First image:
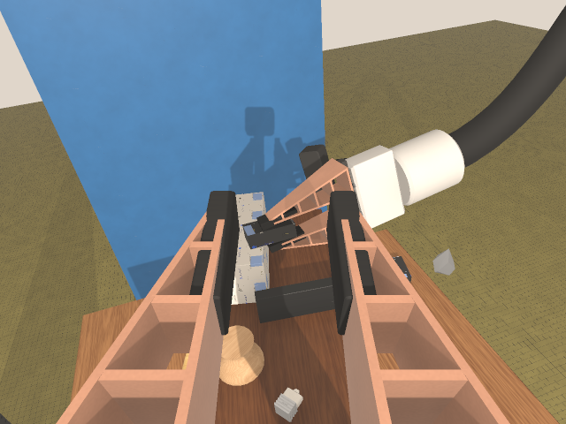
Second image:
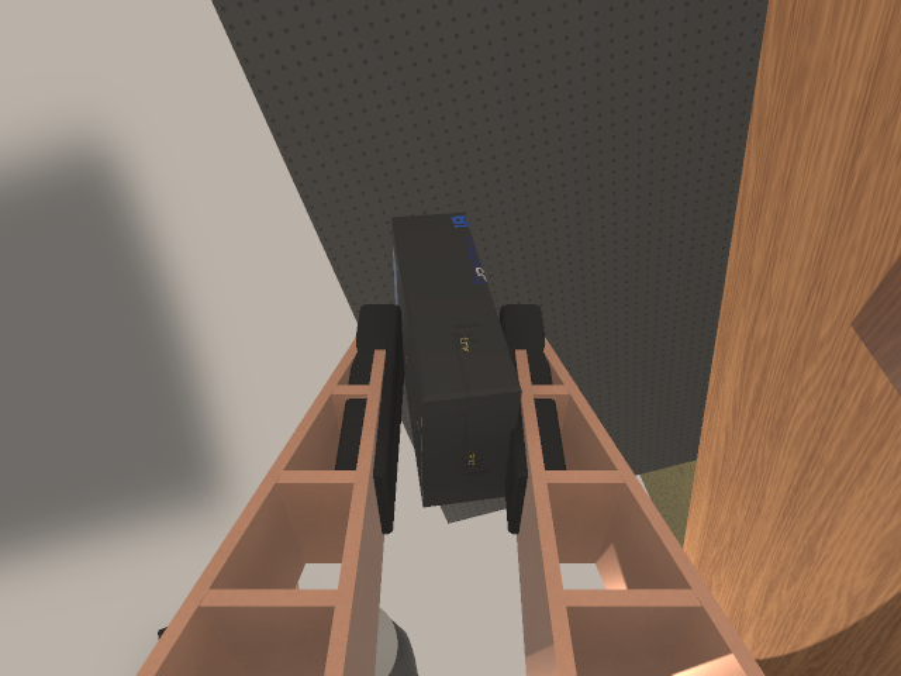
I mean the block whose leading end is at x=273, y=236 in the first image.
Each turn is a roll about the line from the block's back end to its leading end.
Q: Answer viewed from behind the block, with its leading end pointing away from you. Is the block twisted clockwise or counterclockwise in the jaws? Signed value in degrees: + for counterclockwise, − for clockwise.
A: 9
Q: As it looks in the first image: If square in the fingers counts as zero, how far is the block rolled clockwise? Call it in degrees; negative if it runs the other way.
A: 9
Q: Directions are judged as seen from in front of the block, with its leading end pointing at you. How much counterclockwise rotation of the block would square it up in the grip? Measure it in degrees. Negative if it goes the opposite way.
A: 9
